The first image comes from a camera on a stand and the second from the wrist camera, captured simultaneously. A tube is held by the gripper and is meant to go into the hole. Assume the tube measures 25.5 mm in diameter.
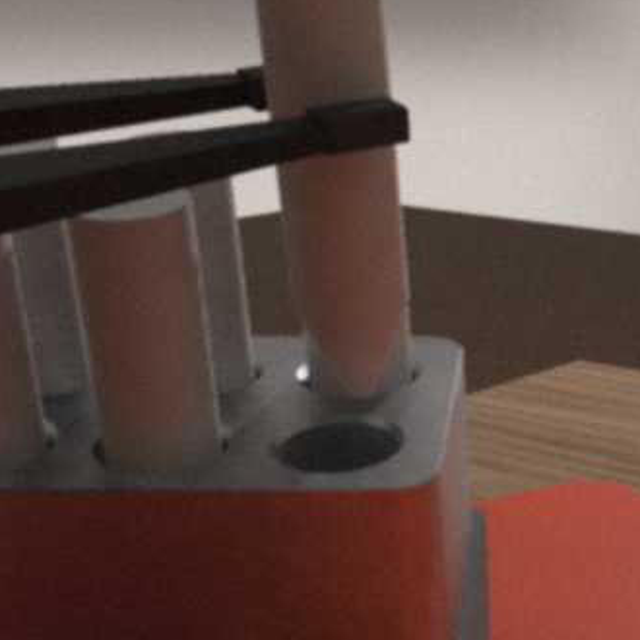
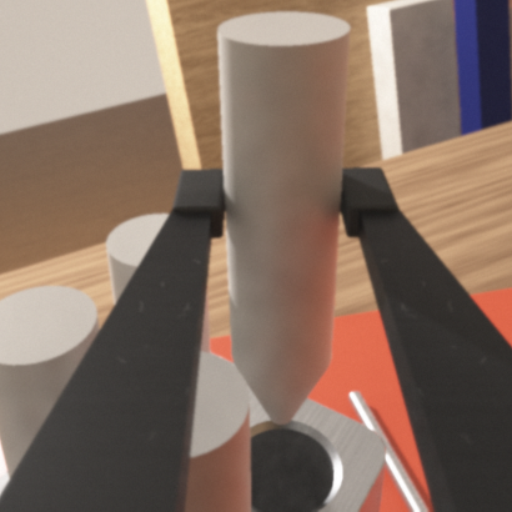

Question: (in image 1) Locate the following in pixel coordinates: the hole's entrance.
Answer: [337, 442]
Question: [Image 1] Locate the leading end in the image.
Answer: [360, 391]
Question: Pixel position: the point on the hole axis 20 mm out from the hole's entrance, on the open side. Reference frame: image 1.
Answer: [330, 362]
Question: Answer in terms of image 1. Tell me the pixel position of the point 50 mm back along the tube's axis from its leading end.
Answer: [338, 182]
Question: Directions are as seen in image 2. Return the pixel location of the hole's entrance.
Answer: [283, 465]
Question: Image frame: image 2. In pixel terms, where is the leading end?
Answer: [281, 415]
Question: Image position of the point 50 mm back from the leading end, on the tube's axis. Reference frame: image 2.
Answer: [281, 262]
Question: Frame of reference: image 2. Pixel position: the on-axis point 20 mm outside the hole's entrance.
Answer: [284, 410]
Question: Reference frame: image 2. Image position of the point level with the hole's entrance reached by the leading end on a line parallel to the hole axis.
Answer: [280, 443]
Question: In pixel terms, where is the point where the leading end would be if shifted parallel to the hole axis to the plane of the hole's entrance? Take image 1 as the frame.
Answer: [364, 433]
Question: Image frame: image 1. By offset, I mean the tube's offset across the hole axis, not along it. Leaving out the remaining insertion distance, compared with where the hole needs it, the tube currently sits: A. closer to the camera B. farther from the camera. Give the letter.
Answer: B
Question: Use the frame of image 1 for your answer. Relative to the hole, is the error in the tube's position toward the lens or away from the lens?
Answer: Away from the lens
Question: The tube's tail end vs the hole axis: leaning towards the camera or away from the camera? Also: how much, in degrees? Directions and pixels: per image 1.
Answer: 0 deg
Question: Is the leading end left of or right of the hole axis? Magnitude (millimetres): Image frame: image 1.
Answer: right, 6.1 mm
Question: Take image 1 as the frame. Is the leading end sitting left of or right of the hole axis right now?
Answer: right
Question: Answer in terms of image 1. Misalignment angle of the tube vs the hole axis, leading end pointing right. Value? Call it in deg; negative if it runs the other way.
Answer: 1
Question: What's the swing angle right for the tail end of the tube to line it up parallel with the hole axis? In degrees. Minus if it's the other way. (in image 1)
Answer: 1
